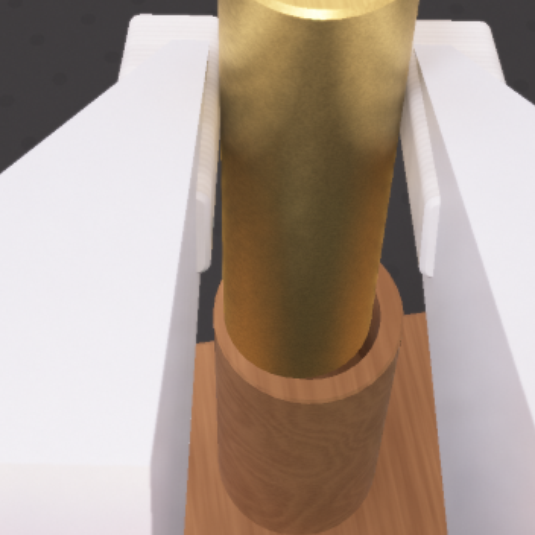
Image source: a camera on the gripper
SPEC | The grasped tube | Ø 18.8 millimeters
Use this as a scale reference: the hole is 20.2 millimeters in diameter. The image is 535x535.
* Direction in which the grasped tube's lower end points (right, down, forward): [-0.02, 0.65, 0.76]
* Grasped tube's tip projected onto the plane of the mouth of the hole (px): (293, 366)
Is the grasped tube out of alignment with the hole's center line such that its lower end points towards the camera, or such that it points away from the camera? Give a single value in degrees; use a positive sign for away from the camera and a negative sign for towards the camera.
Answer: -1
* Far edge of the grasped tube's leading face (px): (302, 246)
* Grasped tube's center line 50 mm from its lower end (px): (313, 60)
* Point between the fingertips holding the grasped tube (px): (308, 52)
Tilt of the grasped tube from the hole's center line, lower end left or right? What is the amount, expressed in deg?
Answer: 0 deg
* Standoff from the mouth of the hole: 16.1 mm
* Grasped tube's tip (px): (297, 310)
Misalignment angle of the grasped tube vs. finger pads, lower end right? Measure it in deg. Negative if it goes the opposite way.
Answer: 0
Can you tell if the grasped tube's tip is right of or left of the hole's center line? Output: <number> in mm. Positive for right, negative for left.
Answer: -1.5
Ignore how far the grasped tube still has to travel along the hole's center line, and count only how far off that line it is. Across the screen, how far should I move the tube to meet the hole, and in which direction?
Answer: 1.5 mm to the right
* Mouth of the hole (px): (308, 312)
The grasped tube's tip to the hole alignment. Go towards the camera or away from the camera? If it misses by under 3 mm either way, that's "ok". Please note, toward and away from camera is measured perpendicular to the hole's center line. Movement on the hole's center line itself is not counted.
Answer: Away
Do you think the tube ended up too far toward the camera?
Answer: Yes
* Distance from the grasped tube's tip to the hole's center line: 8.5 mm
